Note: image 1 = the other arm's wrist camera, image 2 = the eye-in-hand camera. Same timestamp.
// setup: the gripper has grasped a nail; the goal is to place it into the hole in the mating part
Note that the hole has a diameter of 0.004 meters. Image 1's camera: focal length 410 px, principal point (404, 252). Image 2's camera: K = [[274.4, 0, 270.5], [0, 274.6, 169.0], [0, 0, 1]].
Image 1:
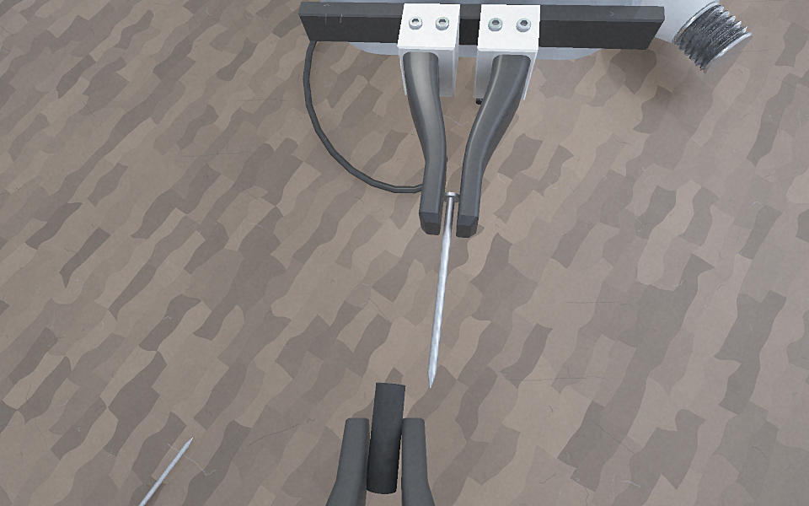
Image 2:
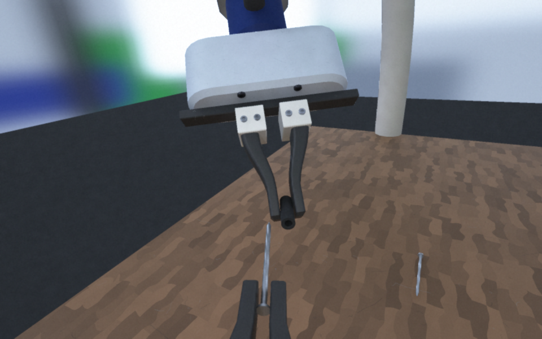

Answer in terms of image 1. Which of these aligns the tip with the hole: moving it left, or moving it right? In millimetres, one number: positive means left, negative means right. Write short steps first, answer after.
Tip at (430, 387), hole at (390, 384)
Gap along the axis ≈ 0.2 mm
Pushed straight in, it lands at (430, 388)
Its miss has a component of 39.6 px right
Scale that way ≈ 3.98 px/mm
Offset = 39.6 / 3.98 = 9.9 mm
Final answer: 9.9

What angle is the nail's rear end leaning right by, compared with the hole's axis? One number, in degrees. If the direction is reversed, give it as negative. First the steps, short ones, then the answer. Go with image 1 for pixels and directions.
Tip at (430, 387)
50 mm back along its center line: (450, 203)
If it were straight, that would be at (443, 200)
The difference has a component of 7.2 px right
At about 3.57 px/mm, that's 7.2 / 3.57 = 2.0 mm
Its rear end leans asin(2.0 / 50) = 2° that way, so its tip points left
Final answer: 2

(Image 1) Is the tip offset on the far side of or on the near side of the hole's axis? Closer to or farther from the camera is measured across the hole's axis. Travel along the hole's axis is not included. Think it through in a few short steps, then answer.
Image 1: tip at (430, 387), hole at (390, 384)
Image 2: tip at (269, 222), hole at (288, 223)
Let g be the gap along the axis, d the offset away from image 1's camera, and s the offset to the right in image 1
s ≈ 9.9 mm
In image 1 it looks 0.0 mm out along the axis: 1.0 g + 0.05 d = 0.0
In image 2 it looks -1.7 mm out along the axis: 0.57 g + 0.82 d - 0.02 s = -1.7
Solving: g = 0.1 mm, d = -1.9 mm
Final answer: Near side
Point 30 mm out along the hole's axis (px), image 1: (401, 269)
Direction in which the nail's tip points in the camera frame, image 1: [-0.13, 0.95, -0.28]
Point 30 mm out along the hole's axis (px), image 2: (292, 264)
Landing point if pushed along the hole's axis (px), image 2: (269, 222)
